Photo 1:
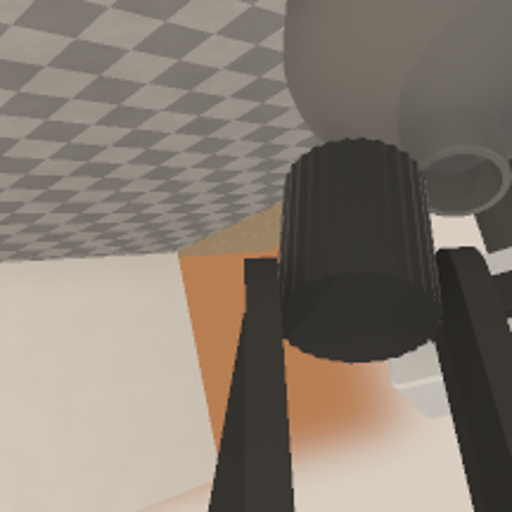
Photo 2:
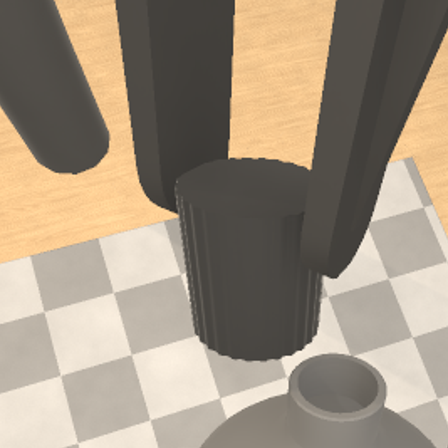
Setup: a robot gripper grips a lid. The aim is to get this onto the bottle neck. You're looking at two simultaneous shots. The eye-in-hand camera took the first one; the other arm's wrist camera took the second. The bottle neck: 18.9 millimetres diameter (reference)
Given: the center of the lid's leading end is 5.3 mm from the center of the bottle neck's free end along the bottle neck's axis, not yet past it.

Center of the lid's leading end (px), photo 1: (354, 190)
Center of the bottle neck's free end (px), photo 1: (459, 184)
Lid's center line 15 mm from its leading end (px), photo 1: (356, 259)
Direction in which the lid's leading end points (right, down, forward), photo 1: [0.00, -0.74, 0.68]
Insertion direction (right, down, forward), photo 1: [0.00, -0.74, 0.68]
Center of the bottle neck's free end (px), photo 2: (338, 383)
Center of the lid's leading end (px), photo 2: (256, 321)
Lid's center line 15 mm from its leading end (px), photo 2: (255, 251)
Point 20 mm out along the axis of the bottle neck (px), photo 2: (350, 293)
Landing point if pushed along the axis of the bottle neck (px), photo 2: (257, 342)
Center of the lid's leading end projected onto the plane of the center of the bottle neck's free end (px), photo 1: (353, 168)
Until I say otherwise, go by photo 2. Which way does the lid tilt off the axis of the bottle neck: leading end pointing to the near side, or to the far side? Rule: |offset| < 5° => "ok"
ok
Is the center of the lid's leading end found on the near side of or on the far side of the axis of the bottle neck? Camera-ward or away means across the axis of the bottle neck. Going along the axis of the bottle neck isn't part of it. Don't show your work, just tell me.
Far side
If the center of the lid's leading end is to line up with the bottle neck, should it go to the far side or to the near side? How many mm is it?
11.3 mm to the near side
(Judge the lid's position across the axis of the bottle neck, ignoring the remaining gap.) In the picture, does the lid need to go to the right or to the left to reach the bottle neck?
It needs to go to the right.
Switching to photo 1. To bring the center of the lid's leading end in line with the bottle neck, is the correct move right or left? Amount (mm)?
18.6 mm right
